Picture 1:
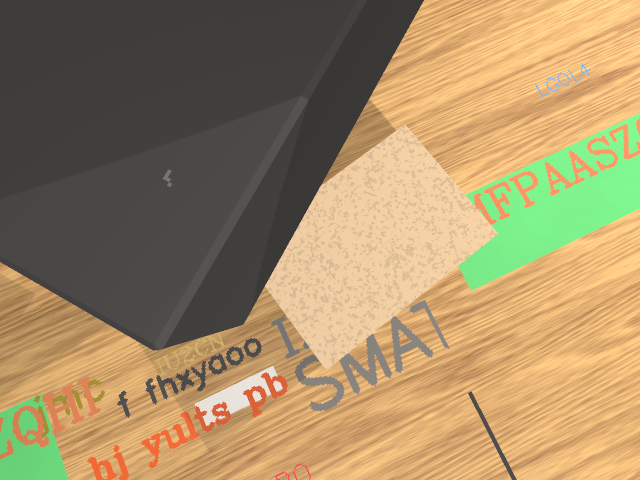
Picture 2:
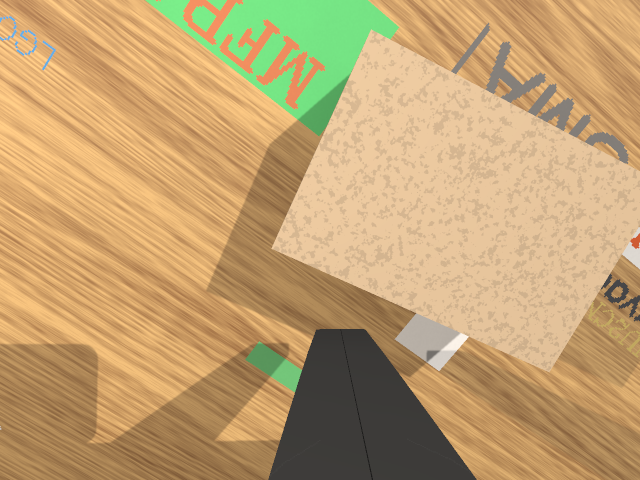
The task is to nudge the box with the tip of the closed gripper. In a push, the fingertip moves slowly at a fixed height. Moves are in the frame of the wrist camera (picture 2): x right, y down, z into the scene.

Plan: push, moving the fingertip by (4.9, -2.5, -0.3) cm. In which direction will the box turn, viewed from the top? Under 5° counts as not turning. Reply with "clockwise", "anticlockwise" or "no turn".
anticlockwise
